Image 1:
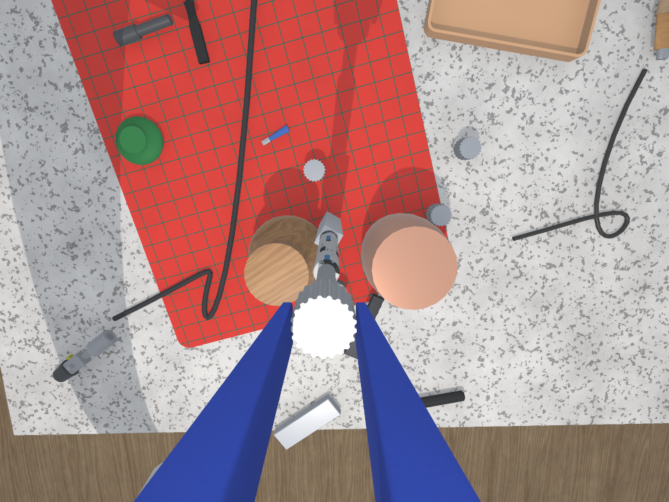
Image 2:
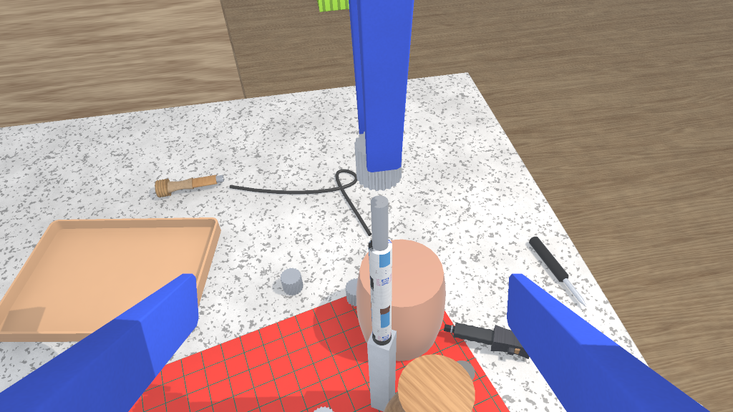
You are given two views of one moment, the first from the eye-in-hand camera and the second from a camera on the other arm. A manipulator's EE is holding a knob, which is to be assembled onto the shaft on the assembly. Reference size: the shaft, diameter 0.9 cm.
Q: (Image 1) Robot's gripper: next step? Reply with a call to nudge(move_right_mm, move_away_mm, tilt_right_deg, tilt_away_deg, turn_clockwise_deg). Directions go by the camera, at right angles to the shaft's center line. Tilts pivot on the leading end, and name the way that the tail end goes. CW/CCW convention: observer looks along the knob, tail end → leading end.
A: nudge(-0.1, 0.0, 0, 0, 0)

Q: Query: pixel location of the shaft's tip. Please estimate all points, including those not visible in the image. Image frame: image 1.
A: [325, 292]

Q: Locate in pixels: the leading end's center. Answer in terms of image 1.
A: [324, 307]

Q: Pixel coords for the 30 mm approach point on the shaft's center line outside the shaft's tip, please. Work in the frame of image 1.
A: [323, 319]

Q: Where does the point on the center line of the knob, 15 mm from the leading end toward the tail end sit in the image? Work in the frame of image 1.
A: [323, 322]

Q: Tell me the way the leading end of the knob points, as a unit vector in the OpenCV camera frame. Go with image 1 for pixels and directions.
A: [-0.01, -0.19, 0.98]

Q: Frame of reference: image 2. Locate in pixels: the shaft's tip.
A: [379, 201]

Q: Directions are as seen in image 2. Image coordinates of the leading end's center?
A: [379, 175]

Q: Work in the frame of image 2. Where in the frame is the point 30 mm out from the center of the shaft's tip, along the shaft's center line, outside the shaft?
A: [378, 155]

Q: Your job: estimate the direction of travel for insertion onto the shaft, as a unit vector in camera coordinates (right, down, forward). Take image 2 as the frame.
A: [0.03, 0.69, 0.72]

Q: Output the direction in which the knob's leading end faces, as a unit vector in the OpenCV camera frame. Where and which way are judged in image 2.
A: [0.04, 0.70, 0.71]

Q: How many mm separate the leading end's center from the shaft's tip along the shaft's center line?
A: 17 mm

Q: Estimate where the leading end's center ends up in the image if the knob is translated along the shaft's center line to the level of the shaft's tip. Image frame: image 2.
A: [379, 201]

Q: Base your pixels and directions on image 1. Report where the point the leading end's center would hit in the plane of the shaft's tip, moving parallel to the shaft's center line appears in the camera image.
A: [325, 292]
